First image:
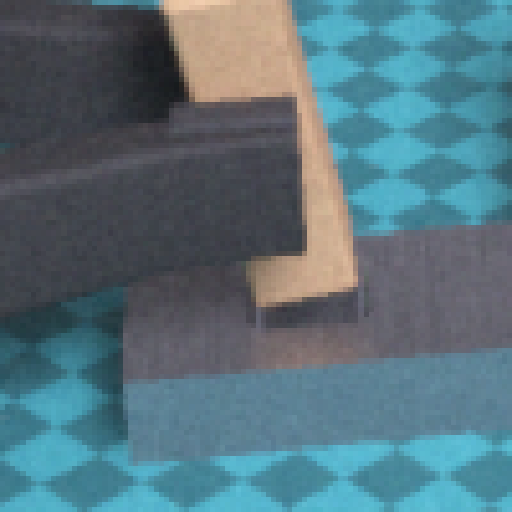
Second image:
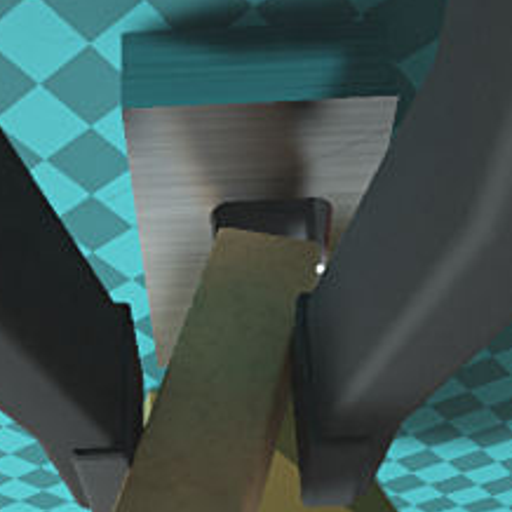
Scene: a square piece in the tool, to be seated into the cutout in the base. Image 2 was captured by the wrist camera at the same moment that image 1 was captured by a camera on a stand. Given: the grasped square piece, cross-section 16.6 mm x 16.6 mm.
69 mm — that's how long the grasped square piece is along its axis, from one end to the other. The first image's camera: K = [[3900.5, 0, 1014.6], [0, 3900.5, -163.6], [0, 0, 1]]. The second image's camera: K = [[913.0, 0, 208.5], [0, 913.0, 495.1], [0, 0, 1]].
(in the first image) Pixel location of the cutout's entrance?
(307, 292)
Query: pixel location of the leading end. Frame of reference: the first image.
(303, 262)
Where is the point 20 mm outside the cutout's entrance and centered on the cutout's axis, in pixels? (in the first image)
(300, 186)
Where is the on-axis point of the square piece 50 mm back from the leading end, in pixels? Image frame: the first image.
(239, 49)
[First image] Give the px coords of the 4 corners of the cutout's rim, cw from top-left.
(248, 268), (362, 258), (367, 318), (250, 328)
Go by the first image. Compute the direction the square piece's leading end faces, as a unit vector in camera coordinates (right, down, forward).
[0.07, 0.72, 0.69]
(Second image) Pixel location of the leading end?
(268, 270)
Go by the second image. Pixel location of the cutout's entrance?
(270, 241)
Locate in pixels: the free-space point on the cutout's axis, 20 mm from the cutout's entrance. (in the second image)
(278, 340)
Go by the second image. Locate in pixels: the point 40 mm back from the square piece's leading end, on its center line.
(206, 462)
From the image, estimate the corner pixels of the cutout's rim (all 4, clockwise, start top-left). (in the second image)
(214, 205), (330, 199), (320, 273), (216, 278)
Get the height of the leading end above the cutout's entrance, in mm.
6.3 mm
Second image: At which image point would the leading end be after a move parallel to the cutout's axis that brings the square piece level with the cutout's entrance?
(265, 240)
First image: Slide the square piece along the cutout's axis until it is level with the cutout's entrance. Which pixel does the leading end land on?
(306, 295)
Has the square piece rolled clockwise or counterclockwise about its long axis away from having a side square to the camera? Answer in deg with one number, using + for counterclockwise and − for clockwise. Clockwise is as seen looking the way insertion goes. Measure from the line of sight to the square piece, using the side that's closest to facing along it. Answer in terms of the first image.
-8.0
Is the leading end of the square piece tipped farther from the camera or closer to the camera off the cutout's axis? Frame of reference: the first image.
Farther
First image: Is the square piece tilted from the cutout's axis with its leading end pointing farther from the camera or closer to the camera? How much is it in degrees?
Farther, 16.7 degrees
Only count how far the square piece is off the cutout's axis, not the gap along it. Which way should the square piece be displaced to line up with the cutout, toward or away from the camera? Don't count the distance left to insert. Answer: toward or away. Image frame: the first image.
away
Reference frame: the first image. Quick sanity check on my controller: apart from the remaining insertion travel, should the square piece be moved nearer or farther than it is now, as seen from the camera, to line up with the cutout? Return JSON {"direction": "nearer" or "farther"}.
{"direction": "farther"}
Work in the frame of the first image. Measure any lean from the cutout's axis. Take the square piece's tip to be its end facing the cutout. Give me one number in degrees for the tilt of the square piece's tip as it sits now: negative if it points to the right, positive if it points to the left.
-8.4°
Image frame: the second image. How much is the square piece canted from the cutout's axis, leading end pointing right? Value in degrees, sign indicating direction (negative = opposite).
+15.8
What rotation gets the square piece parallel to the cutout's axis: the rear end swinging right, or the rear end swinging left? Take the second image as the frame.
Right
